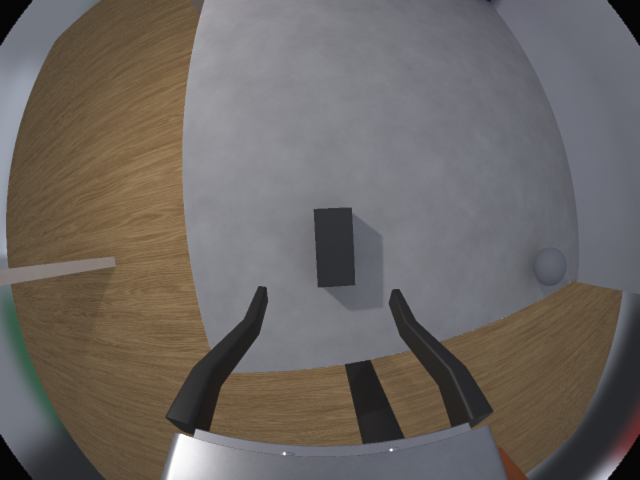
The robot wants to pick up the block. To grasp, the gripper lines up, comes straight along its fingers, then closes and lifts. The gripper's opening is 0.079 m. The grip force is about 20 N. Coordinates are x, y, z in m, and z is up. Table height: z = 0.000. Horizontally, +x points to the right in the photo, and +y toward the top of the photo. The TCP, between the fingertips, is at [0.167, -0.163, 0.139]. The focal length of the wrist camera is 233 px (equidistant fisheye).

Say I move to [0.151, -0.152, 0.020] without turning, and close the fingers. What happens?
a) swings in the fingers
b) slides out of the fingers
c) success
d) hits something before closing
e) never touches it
d

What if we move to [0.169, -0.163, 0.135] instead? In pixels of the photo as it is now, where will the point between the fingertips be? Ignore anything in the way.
[331, 295]

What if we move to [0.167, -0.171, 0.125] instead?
[328, 302]

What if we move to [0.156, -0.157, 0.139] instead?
[311, 288]

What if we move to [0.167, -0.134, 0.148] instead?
[331, 253]
